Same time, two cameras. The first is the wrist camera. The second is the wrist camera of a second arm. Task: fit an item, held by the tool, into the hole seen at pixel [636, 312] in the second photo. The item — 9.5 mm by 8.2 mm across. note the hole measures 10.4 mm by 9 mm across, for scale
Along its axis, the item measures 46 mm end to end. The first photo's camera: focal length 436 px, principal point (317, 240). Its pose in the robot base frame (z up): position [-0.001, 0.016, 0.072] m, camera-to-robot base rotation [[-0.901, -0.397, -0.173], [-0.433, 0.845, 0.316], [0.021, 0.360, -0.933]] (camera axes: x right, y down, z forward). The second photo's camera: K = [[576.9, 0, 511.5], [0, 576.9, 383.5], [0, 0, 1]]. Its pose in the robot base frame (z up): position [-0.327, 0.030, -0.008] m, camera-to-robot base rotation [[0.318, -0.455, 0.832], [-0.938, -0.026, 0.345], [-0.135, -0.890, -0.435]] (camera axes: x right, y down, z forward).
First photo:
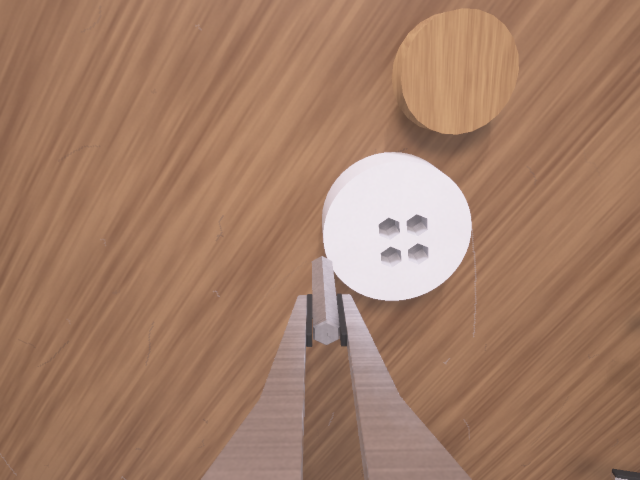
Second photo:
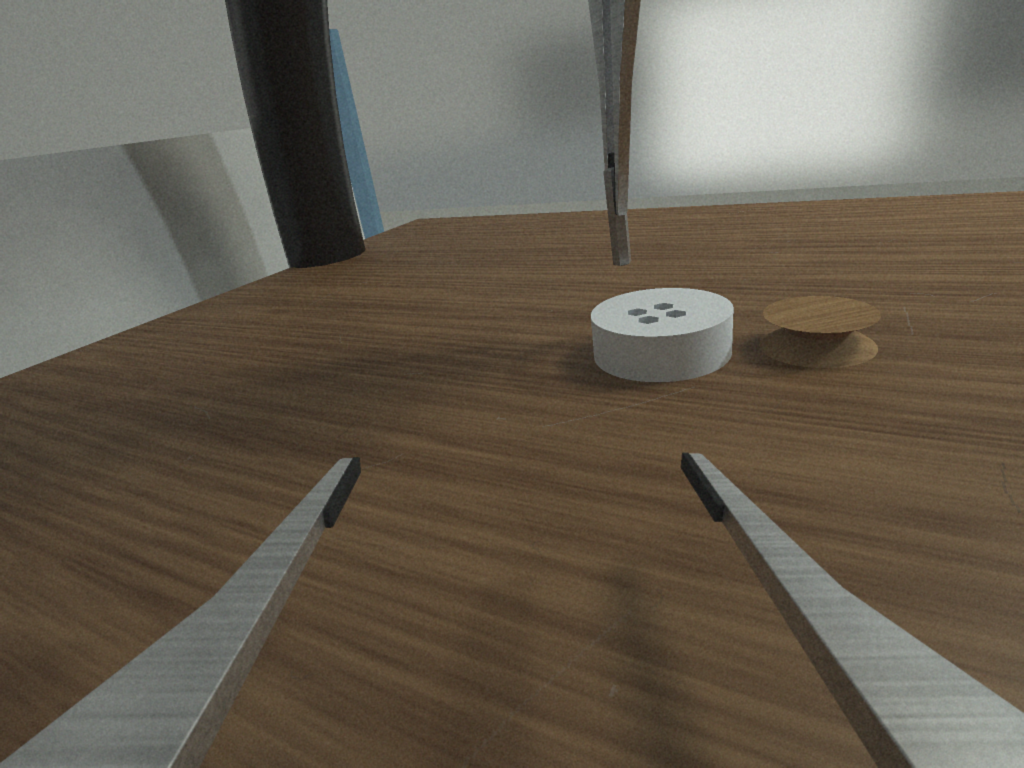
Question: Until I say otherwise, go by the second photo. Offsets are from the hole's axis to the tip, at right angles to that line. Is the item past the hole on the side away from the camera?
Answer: Yes
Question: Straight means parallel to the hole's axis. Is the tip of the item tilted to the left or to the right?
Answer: The tip is tilted to the right.
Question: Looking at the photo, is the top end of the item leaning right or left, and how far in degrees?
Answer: Left, 2°
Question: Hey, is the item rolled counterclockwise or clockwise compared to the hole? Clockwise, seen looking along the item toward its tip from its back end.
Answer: Clockwise
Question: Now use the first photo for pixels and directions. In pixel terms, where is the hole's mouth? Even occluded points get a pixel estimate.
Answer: (391, 257)
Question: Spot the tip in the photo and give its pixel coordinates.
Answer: (321, 265)
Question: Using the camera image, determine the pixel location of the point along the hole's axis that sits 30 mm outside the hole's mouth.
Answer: (405, 288)
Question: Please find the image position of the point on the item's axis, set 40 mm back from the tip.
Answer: (325, 322)
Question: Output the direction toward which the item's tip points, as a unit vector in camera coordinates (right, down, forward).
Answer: [-0.02, -0.40, 0.92]
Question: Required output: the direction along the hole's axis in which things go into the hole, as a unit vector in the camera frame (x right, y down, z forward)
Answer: [-0.02, -0.36, 0.93]
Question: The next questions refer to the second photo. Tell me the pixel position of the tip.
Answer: (622, 263)
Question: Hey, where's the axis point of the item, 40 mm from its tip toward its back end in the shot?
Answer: (614, 182)
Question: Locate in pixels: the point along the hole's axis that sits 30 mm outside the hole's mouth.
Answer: (634, 248)
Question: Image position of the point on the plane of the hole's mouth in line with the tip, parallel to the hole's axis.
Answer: (623, 292)
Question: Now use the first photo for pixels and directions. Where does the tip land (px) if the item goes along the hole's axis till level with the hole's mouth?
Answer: (320, 251)
